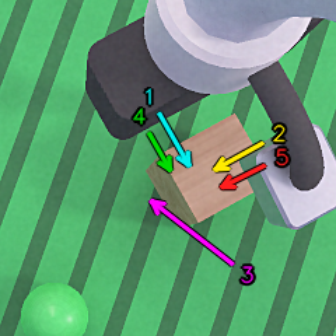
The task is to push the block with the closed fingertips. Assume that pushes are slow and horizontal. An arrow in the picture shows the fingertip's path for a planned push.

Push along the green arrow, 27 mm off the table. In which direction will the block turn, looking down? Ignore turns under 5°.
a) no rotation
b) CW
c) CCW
c

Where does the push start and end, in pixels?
From [149, 133] to [169, 169]
